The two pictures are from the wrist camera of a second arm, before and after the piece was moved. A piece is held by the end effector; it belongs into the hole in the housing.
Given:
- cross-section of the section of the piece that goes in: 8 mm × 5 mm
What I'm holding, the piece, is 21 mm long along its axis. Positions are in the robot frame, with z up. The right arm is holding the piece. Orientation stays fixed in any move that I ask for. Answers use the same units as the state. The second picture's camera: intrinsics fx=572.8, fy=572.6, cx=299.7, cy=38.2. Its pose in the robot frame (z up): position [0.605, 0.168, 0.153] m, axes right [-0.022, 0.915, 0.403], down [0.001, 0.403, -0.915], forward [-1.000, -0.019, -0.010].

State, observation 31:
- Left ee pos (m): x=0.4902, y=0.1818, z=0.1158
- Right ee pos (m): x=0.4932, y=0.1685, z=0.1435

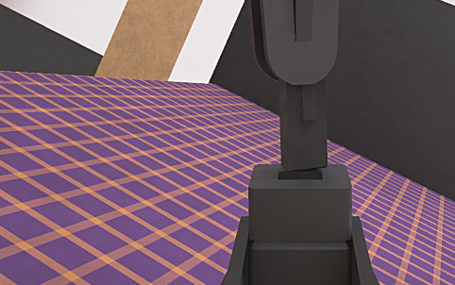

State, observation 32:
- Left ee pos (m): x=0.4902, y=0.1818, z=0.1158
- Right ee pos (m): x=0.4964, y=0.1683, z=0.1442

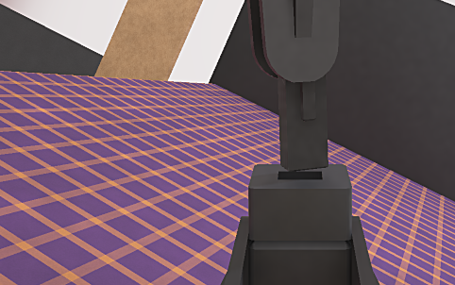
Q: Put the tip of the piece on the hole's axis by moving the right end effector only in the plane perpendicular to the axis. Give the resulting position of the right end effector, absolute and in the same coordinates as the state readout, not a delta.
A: x=0.4975, y=0.1676, z=0.1438
